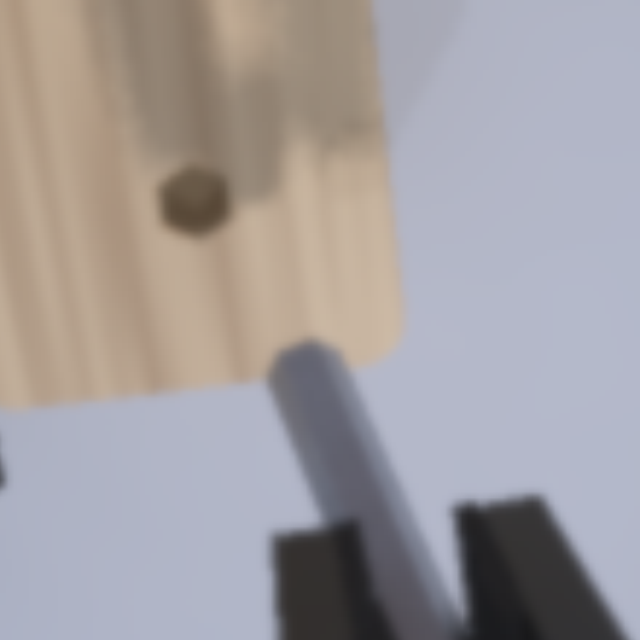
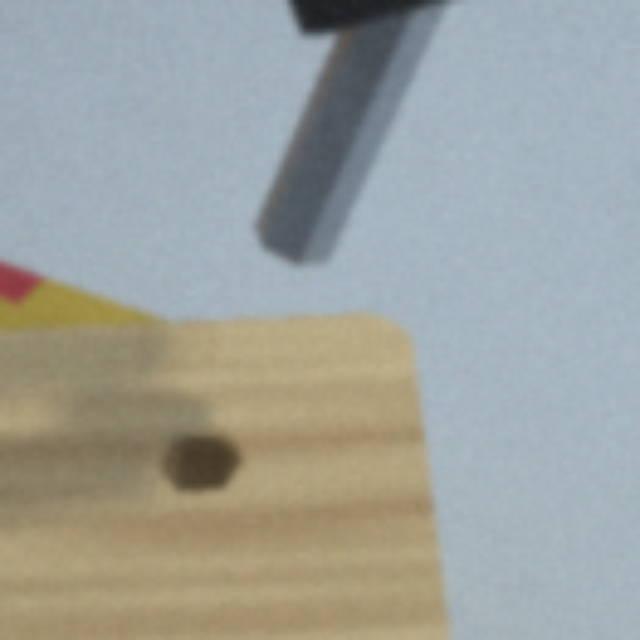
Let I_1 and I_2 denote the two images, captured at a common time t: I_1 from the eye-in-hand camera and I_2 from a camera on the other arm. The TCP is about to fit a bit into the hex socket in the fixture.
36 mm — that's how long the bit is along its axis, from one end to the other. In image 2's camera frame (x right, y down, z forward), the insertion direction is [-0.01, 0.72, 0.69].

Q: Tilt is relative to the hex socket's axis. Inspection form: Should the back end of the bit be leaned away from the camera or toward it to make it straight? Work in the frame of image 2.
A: The back end should be leaned 11° toward the camera.
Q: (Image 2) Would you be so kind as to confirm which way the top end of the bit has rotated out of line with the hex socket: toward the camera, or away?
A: Away
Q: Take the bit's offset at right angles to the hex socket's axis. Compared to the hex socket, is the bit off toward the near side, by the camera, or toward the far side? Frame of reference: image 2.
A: Toward the far side, 8.0 mm.
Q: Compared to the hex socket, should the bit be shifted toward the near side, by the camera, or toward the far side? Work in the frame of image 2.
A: Toward the near side, 8.0 mm.
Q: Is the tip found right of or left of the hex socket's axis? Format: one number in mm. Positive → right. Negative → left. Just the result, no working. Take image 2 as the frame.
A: 10.0
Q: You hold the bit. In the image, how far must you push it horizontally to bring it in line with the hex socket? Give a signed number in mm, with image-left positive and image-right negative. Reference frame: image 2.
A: +10.0 mm
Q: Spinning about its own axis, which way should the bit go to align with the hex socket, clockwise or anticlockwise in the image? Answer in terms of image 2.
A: It should go anticlockwise.
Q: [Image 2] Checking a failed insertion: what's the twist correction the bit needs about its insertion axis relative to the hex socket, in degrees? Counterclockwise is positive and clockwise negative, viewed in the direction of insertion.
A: 22°
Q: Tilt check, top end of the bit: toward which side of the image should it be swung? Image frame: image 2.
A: Left
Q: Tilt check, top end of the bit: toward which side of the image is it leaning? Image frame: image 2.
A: Right
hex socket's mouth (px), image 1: (194, 202)
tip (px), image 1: (301, 361)
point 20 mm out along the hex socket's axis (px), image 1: (196, 290)
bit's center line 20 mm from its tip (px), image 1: (373, 531)
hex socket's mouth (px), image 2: (199, 460)
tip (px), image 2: (289, 248)
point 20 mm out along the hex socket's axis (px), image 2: (180, 303)
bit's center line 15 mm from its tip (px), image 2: (353, 104)
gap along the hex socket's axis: 18.7 mm
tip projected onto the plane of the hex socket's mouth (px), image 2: (296, 393)
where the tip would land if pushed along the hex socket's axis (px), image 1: (288, 274)
